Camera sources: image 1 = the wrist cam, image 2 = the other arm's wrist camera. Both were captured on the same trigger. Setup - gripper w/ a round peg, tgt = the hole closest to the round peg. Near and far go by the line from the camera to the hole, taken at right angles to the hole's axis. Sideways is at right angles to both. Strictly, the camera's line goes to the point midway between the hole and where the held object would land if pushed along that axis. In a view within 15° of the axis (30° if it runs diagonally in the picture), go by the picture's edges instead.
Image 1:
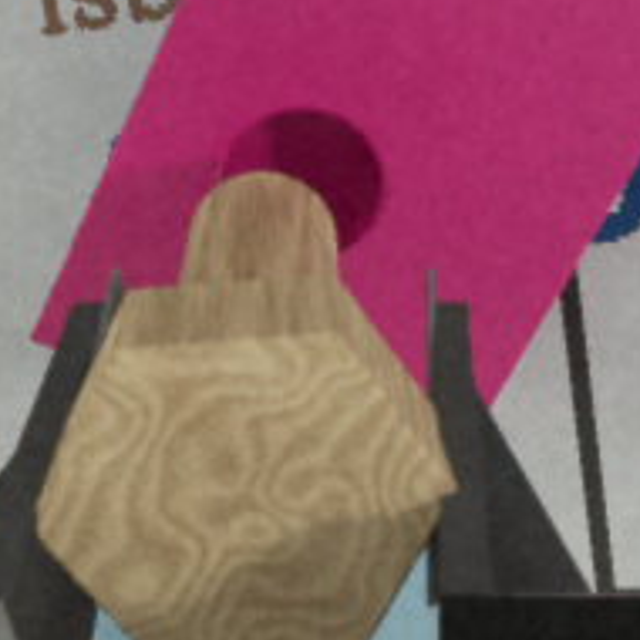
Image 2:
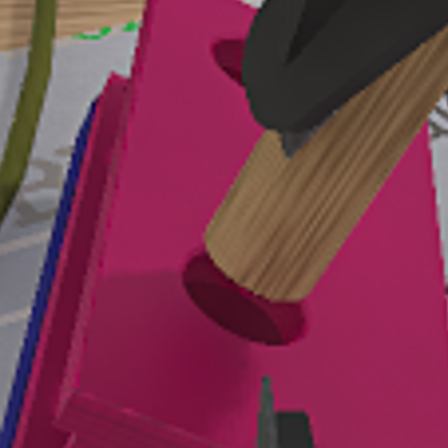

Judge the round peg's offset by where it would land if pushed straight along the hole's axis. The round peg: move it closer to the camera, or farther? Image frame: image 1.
Closer
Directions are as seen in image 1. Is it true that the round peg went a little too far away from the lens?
Yes
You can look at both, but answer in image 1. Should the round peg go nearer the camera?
Yes
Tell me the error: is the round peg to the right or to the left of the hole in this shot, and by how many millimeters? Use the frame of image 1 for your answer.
To the left, 3.5 millimeters
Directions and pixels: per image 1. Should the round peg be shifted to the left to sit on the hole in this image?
No
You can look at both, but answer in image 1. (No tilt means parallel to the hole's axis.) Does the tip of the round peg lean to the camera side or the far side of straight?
It leans to the far side, by 2°.
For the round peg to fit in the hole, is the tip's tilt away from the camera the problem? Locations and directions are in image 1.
Yes
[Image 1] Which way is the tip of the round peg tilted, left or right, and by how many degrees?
Left, 2 degrees
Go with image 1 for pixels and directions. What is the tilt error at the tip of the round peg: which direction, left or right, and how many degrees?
Left, 2°
